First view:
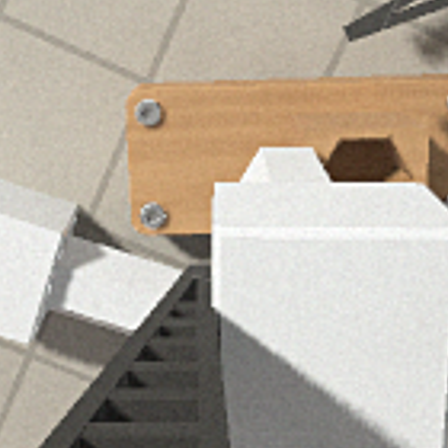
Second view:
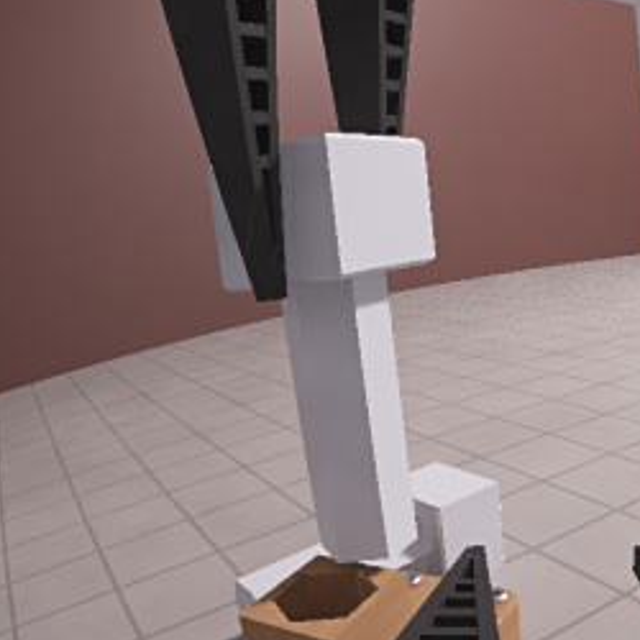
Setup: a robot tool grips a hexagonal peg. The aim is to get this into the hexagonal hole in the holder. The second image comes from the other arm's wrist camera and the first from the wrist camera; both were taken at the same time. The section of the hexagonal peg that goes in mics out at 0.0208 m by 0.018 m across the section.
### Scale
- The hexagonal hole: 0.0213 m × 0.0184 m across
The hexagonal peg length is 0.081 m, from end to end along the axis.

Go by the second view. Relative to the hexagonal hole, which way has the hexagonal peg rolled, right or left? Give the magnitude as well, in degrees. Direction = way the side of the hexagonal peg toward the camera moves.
2° left
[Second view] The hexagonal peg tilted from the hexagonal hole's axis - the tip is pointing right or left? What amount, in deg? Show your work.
Tip at (369, 542)
50 mm back along its center line: (334, 305)
If it were straight, that would be at (333, 306)
The difference has a component of 2.4 px right
At about 5.24 px/mm, that's 2.4 / 5.24 = 0.5 mm
Its back end leans asin(0.5 / 50) = 1° that way, so its tip points left
=> 1° left
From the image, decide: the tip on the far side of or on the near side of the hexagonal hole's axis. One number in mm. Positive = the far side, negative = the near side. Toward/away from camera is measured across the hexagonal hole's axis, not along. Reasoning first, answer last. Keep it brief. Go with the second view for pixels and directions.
The second view: tip at (369, 542), hexagonal hole at (323, 593)
The first view: tip at (284, 189), hexagonal hole at (365, 183)
Let g be the gap along the axis, d the offset away from the second view's camera, and s the offset to the right in the second view
s ≈ 11.2 mm
In the second view it looks 8.6 mm out along the axis: 0.87 g + 0.49 d - 0.02 s = 8.6
In the first view it looks -12.9 mm across the axis (right is positive): -1.0 d + 0.03 s = -12.9
Solving: g = 2.7 mm, d = 13.2 mm
=> 13.2
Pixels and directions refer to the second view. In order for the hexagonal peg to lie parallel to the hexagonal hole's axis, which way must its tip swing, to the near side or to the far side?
Far side
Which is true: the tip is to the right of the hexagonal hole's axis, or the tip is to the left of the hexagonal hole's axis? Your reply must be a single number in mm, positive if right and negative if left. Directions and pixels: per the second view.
11.2
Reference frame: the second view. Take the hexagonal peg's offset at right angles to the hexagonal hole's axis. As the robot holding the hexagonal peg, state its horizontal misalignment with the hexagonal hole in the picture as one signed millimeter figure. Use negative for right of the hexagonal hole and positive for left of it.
-11.2 mm
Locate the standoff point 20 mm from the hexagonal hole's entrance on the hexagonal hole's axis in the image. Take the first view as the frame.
(386, 205)
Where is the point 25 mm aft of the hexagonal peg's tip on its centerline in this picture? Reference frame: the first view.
(295, 221)
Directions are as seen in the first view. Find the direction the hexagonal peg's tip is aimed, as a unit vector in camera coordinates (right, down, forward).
[0.03, -0.27, 0.96]
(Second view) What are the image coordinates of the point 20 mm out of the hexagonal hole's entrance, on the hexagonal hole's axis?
(304, 500)
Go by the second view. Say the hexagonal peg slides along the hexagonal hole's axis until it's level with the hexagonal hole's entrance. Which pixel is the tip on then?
(370, 553)
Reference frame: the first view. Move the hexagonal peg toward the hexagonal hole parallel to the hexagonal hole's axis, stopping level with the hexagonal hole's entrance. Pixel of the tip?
(283, 186)
